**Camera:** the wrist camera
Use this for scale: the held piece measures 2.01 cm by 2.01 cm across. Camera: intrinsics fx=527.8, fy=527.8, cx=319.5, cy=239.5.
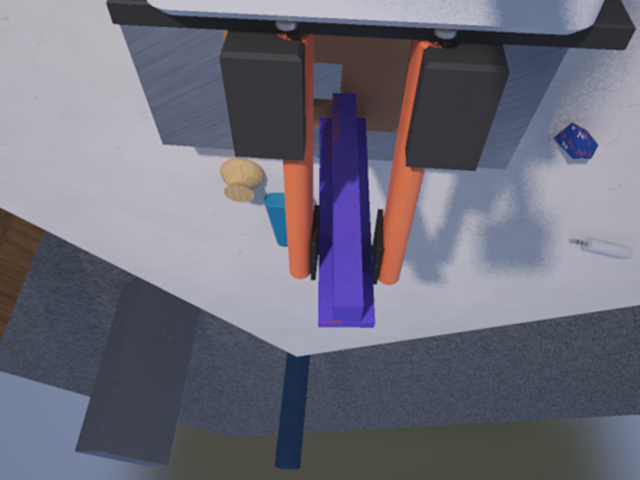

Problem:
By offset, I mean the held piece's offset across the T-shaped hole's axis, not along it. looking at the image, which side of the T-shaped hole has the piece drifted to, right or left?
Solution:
right
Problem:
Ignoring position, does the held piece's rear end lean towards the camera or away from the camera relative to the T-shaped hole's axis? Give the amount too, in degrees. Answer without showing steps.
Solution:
1° away
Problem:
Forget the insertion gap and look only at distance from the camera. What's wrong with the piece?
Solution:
Too far from the camera.
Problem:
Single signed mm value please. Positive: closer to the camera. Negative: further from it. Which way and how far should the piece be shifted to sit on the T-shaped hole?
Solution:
9.6
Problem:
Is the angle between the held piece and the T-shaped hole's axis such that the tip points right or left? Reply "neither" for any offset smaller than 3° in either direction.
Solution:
Left
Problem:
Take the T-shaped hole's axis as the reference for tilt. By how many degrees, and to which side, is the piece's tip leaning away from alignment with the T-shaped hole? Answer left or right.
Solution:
4 degrees, left
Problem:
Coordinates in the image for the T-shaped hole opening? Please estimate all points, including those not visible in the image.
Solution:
(325, 86)
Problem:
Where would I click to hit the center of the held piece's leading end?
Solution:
(343, 110)
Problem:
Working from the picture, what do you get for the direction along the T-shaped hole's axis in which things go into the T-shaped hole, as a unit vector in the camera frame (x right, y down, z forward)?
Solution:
[0.08, -0.86, 0.50]
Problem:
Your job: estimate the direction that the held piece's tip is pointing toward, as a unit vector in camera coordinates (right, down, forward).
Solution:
[0.01, -0.87, 0.48]
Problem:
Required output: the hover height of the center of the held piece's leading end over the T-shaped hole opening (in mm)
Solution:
3.0
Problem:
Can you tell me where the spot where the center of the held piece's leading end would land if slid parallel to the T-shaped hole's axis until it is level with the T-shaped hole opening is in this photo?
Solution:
(343, 105)
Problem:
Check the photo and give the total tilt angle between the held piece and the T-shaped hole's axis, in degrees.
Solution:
4
